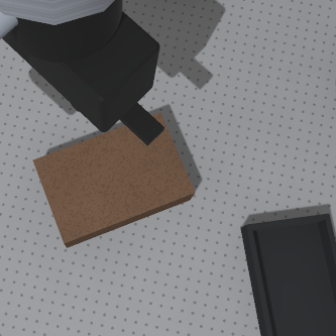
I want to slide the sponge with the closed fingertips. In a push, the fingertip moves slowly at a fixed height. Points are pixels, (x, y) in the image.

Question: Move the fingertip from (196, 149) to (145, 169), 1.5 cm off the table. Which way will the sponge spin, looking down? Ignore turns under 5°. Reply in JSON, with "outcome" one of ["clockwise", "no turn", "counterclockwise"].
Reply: {"outcome": "no turn"}
